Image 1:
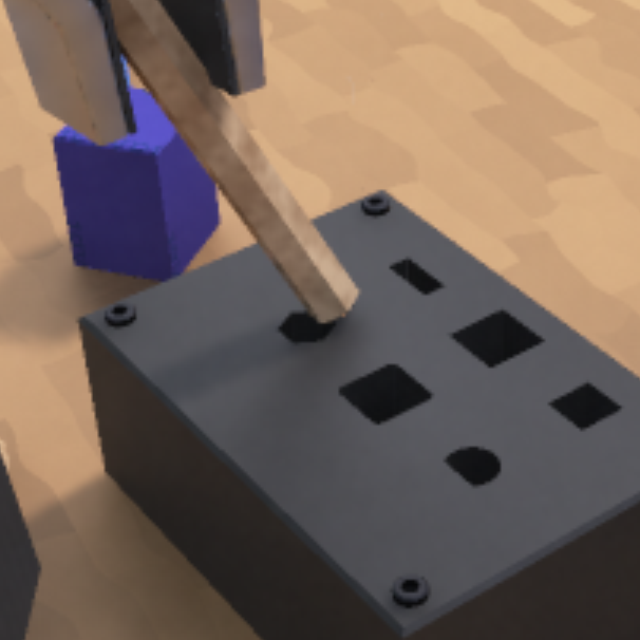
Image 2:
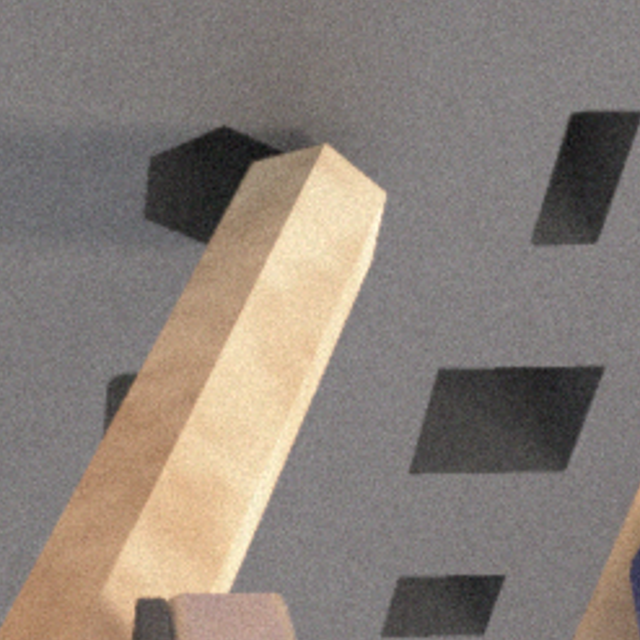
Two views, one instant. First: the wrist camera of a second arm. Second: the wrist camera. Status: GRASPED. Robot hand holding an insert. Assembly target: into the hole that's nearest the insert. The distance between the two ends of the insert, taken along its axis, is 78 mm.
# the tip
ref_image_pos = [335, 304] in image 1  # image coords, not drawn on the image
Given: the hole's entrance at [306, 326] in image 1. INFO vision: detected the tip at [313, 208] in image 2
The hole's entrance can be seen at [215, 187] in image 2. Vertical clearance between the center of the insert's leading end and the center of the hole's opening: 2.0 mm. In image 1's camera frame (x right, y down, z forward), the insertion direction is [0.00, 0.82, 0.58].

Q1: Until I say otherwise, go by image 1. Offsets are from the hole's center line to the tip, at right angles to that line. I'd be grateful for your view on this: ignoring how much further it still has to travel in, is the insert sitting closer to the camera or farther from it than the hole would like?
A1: farther
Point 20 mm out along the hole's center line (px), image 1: [298, 230]
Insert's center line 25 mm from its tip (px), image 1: [263, 202]
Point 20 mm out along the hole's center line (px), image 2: [247, 428]

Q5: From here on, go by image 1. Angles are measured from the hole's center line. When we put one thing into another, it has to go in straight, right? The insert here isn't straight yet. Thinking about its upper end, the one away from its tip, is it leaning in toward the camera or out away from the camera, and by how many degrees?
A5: In toward the camera, 2 degrees.

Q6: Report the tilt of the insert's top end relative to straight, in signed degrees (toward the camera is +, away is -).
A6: +2°
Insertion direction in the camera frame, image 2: [0.00, -0.81, 0.59]

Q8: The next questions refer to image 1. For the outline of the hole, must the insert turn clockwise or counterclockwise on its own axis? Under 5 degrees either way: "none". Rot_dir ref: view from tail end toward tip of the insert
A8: none

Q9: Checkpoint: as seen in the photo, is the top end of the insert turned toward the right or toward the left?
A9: left

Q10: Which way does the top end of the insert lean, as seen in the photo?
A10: Left
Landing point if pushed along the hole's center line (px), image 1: [336, 313]
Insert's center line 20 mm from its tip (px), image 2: [225, 390]

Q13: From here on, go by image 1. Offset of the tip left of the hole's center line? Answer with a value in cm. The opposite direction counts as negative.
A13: -0.51

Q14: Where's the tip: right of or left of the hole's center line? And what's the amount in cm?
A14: 0.51 cm right
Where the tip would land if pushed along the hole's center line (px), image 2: [309, 186]

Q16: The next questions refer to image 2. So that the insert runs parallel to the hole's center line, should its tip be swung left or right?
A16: Left

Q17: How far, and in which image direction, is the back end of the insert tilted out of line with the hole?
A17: 19° to the left

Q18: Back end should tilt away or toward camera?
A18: away
